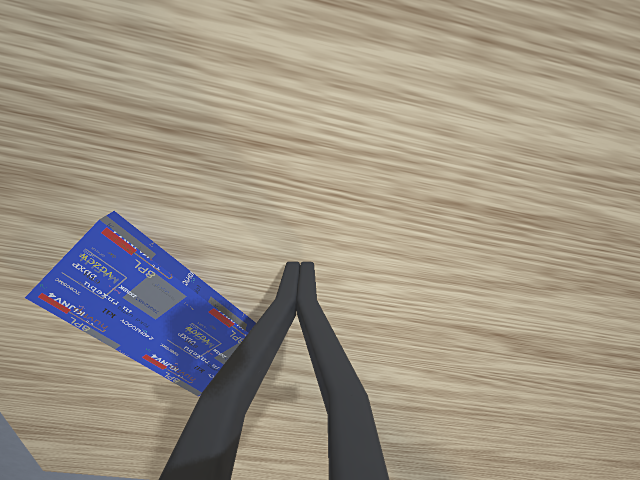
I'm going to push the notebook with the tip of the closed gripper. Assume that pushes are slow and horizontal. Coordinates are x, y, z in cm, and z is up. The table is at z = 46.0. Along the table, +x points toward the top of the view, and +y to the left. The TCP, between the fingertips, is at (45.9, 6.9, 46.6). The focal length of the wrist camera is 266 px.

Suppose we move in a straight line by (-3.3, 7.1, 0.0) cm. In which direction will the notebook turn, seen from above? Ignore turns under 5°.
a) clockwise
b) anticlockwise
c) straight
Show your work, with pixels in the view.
The push goes from (300, 271) to (189, 313).
In the view, it goes mostly left.
The center of mass is at (164, 321).
The push's line passes through the center of mass.
Pushing left, through the center of mass, slides it with almost no turn.
Answer: c

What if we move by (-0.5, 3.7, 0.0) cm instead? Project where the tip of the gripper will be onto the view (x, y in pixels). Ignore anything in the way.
(237, 278)
